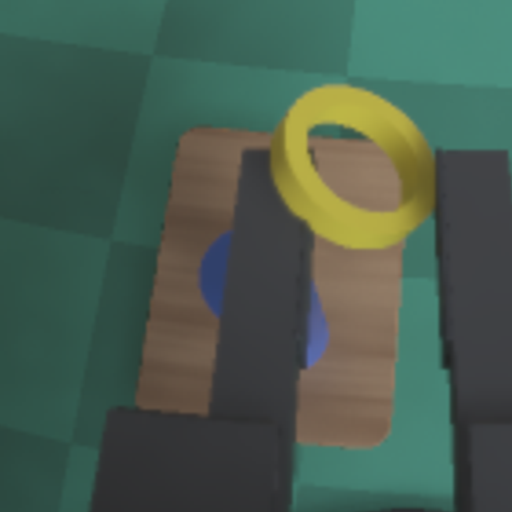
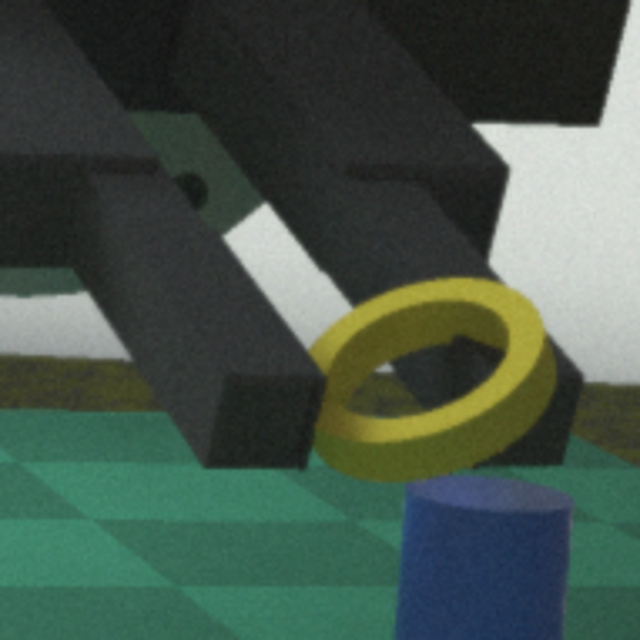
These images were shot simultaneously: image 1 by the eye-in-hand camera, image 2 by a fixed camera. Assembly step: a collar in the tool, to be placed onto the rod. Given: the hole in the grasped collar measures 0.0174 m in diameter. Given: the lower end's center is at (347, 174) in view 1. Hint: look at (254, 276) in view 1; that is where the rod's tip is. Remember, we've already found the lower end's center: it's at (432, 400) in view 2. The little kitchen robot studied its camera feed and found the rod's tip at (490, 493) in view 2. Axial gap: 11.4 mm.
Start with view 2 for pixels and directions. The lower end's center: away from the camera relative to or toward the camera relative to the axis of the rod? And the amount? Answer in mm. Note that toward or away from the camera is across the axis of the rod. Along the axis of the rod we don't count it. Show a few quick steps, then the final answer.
View 2: lower end at (432, 400), rod at (490, 493)
View 1: lower end at (347, 174), rod at (254, 276)
Let g be the gap along the axis, d the offset away from view 2's camera, and s the offset to the right in view 2
s ≈ -6.1 mm
In view 2 it looks 7.9 mm out along the axis: 0.98 g + 0.19 d = 7.9
In view 1 it looks 18.1 mm across the axis (right is positive): -0.85 d - 0.52 s = 18.1
Solving: g = 11.5 mm, d = -17.6 mm
So: Toward, 17.6 mm

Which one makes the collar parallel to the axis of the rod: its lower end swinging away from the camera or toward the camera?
Toward

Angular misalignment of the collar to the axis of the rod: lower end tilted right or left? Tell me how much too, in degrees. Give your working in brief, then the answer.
Lower end at (432, 400)
10 mm back along its center line: (403, 313)
If it were straight, that would be at (441, 292)
The difference has a component of 35.3 px left
At about 10.92 px/mm, that's 35.3 / 10.92 = 3.2 mm
Its rear end leans asin(3.2 / 10) = 19° that way, so its lower end points right
So: Right, 19°

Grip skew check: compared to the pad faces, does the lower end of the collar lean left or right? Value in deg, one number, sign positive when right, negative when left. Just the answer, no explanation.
29
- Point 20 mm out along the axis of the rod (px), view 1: (235, 243)
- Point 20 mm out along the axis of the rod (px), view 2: (506, 287)
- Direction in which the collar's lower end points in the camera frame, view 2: [0.28, 0.86, 0.42]
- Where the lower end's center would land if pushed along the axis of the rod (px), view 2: (422, 524)
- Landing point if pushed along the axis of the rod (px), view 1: (349, 198)
